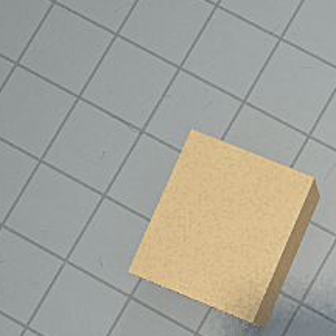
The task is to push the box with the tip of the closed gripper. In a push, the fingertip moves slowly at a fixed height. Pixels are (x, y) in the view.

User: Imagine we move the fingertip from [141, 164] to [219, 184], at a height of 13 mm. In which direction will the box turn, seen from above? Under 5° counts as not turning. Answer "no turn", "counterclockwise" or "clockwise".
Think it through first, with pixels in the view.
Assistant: In the view, it goes mostly right.
The center of mass is at [229, 232].
The push's line passes above the center of mass.
Pushing right, above the center of mass, turns it clockwise.
Answer: clockwise
